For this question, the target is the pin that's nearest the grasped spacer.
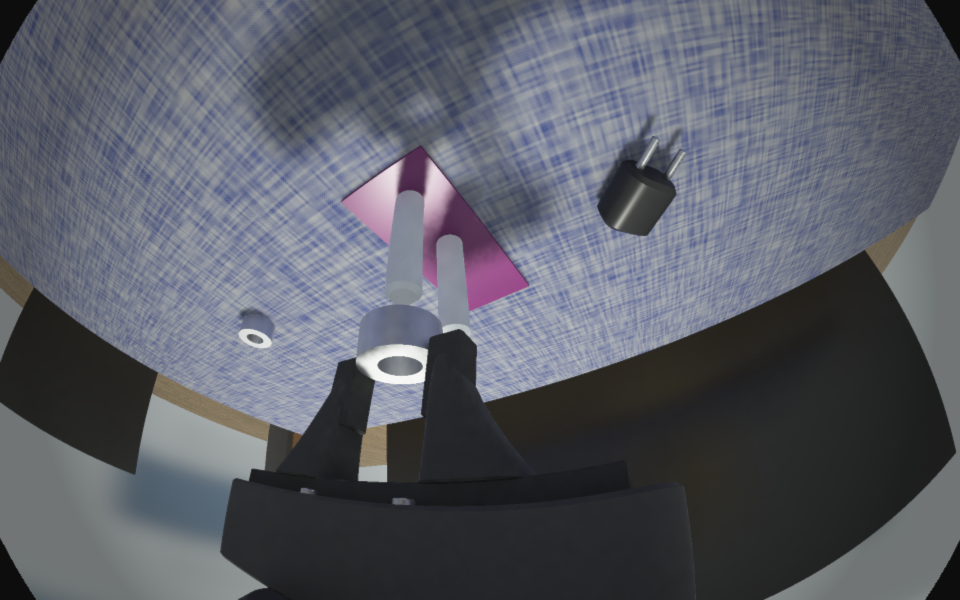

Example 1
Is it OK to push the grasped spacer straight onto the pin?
Yes. It's lined up and straight, so guide it straight on.

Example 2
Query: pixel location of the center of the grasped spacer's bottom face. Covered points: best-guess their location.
[401, 328]

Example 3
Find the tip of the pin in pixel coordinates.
[402, 297]

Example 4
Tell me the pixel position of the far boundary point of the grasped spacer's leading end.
[400, 349]

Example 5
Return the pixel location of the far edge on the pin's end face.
[402, 305]

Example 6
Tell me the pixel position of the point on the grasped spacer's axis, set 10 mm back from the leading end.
[400, 354]

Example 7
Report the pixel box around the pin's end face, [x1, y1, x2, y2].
[389, 288, 416, 305]

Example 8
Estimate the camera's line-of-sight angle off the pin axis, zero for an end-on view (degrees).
52°

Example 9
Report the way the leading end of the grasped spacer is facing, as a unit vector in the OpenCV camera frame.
[-0.10, -0.80, 0.60]

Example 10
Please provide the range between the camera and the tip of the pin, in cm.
12.3 cm

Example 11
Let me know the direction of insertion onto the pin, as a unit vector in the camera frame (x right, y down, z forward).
[-0.10, -0.79, 0.60]

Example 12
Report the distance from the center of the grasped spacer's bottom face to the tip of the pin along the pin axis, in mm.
13.8 mm

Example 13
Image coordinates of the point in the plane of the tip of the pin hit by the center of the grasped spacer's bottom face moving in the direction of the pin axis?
[402, 296]

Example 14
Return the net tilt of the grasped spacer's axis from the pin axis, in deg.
0°
